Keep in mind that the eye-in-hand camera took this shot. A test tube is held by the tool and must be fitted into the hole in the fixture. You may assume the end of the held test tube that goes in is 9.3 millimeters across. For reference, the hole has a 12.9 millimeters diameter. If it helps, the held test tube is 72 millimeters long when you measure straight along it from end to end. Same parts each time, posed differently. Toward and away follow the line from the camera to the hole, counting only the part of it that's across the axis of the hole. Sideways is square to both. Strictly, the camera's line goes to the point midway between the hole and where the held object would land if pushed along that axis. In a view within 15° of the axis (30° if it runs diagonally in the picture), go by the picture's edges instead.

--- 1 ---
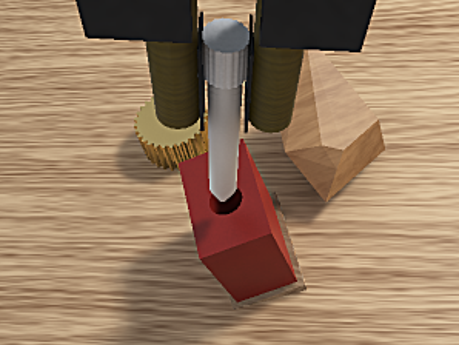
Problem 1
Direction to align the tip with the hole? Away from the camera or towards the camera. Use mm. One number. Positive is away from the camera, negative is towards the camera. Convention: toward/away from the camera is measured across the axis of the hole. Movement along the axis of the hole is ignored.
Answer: +4.0
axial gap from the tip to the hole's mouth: 6.6 mm

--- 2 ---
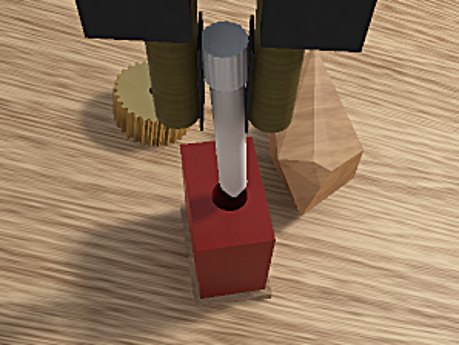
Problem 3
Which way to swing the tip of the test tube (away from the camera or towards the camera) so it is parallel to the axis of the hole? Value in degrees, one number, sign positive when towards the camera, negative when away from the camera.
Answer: +2
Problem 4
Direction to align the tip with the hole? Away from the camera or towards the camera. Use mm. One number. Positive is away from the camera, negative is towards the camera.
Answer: -0.3
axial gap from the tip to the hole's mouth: 0.2 mm

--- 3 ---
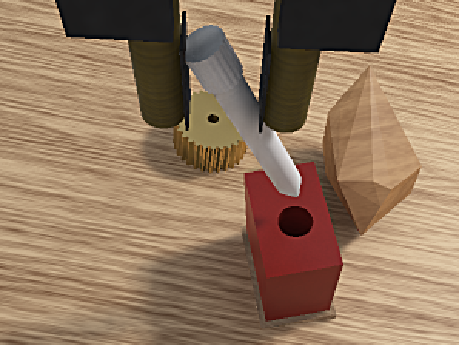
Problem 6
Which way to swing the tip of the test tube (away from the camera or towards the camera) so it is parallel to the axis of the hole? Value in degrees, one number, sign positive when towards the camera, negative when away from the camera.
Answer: +3
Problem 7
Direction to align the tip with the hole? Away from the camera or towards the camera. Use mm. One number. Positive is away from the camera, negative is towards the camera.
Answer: -5.5
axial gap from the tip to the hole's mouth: 9.4 mm

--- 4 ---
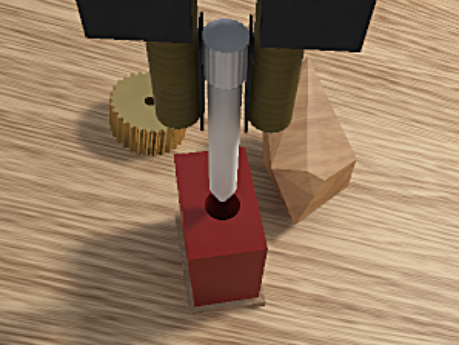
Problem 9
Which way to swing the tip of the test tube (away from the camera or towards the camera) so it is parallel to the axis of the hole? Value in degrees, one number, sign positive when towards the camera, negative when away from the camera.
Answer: 0
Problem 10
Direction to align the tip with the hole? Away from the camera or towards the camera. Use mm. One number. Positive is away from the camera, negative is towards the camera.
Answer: 0.0
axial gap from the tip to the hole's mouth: 3.7 mm

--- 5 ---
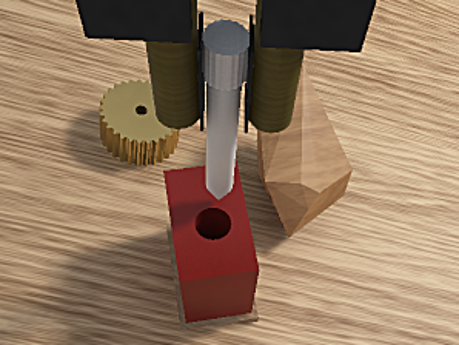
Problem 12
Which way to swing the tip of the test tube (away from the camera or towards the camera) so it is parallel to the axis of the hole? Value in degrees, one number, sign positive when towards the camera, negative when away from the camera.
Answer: 0
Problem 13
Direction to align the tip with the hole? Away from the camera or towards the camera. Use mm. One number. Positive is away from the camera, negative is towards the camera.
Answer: -9.5
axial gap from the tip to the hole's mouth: 2.6 mm

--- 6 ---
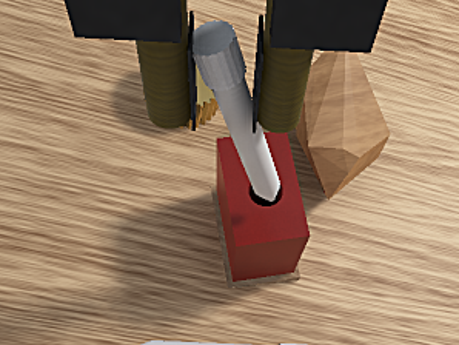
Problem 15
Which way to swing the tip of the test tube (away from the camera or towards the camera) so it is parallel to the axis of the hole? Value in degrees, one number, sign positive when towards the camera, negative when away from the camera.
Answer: -4
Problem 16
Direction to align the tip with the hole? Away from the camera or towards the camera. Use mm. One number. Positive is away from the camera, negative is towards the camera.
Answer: +6.6
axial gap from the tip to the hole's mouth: 8.0 mm

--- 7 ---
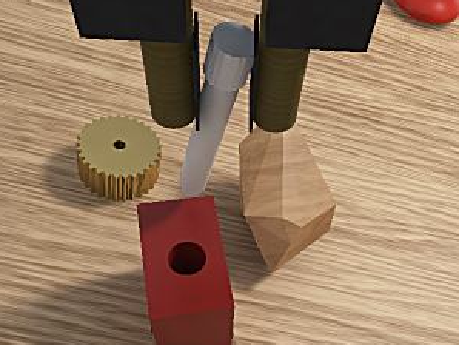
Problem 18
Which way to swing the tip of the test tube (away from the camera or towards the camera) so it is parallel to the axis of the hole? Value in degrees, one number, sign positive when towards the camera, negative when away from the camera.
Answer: +5
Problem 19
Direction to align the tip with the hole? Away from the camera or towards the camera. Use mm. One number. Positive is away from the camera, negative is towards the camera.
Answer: -23.7
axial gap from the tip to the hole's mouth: 3.0 mm

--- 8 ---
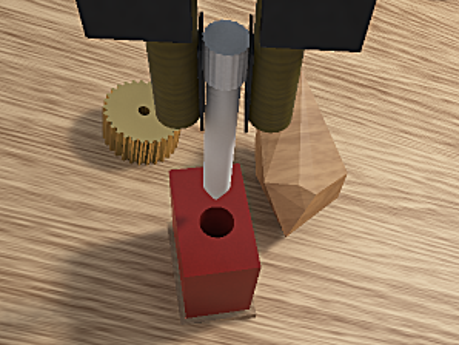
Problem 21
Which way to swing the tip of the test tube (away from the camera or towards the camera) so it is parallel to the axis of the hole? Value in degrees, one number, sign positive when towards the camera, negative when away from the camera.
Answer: 0
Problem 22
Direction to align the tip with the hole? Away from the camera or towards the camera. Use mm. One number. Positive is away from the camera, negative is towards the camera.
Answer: -5.5
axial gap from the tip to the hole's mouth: 8.9 mm
